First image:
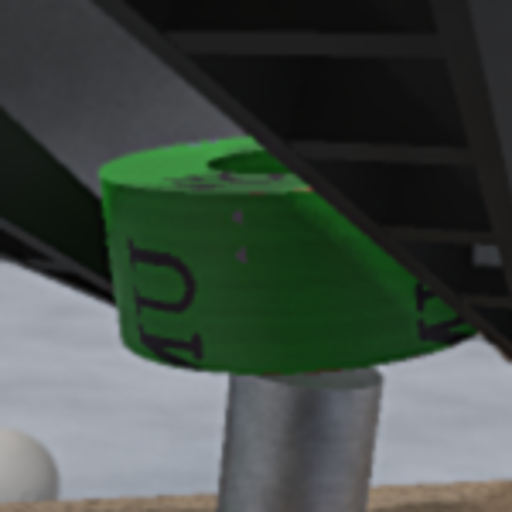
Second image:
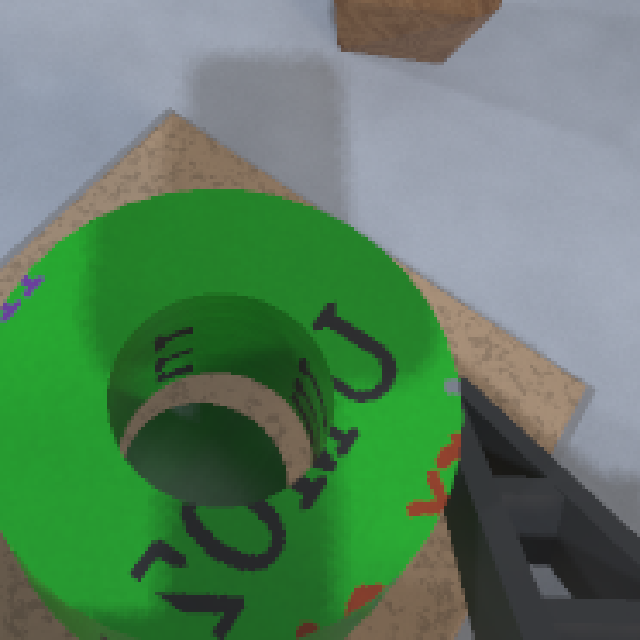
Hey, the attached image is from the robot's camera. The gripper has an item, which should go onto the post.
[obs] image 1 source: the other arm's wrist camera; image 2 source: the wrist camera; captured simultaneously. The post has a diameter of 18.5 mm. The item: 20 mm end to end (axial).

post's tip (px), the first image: (308, 368)
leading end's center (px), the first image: (310, 324)
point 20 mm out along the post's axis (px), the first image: (327, 204)
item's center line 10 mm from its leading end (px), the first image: (303, 241)
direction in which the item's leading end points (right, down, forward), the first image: [0.02, 0.93, 0.36]
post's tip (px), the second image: (206, 477)
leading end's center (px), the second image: (215, 463)
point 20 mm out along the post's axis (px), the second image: (243, 392)
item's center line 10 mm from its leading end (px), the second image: (218, 431)
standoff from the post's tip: 5.6 mm
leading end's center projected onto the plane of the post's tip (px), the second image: (206, 484)
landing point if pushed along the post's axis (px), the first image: (304, 369)
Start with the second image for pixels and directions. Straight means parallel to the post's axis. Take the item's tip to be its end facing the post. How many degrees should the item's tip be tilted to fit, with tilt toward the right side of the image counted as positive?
-5.8°
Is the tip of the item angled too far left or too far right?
Too far right
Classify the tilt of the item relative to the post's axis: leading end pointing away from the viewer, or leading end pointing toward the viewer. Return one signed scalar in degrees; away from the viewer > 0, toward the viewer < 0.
9.5
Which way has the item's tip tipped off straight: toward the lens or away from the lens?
Away from the lens, by 9.5°.
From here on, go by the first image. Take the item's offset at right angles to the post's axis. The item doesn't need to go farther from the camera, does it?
Yes, it does.
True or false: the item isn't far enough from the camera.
True
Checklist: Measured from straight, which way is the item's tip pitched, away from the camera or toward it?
The tip is pitched 1.7° away from the camera.
